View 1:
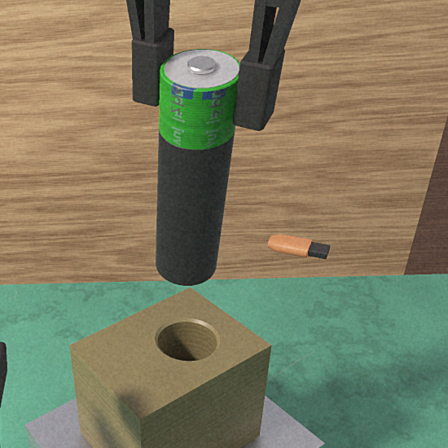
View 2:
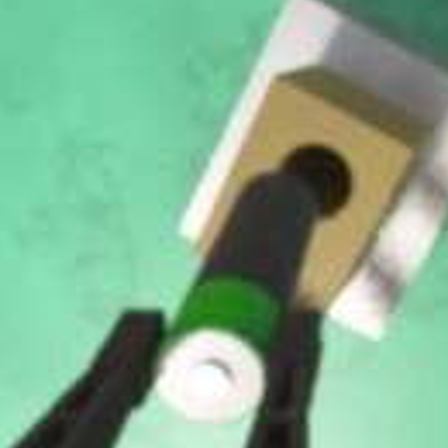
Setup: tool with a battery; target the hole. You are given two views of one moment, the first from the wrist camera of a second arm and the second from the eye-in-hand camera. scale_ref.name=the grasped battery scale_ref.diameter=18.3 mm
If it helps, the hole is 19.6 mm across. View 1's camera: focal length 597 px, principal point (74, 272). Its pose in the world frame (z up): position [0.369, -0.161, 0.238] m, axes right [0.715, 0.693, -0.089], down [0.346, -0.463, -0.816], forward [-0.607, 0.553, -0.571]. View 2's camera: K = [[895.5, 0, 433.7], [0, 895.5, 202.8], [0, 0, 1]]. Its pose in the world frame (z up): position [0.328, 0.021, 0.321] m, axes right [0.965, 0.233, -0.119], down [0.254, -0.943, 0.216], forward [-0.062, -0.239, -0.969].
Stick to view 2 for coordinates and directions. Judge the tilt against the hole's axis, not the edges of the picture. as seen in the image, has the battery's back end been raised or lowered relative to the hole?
it's been lowered.
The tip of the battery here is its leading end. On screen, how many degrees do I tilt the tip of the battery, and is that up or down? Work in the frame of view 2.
11°, down
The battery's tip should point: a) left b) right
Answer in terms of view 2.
b
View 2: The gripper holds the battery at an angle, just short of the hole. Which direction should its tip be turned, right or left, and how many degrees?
Right, 7 degrees
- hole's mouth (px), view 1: (187, 338)
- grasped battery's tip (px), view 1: (185, 264)
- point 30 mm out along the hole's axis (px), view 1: (188, 264)
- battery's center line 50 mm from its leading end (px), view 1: (196, 124)
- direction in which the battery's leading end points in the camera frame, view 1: [0.08, 0.67, 0.74]
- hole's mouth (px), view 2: (314, 181)
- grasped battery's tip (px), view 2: (277, 208)
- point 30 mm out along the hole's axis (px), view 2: (281, 207)
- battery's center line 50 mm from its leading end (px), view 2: (230, 327)
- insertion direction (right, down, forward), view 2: [0.12, -0.22, 0.97]
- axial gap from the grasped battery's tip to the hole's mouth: 30 mm
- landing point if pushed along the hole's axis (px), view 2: (311, 182)
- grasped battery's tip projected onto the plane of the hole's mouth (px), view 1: (184, 338)
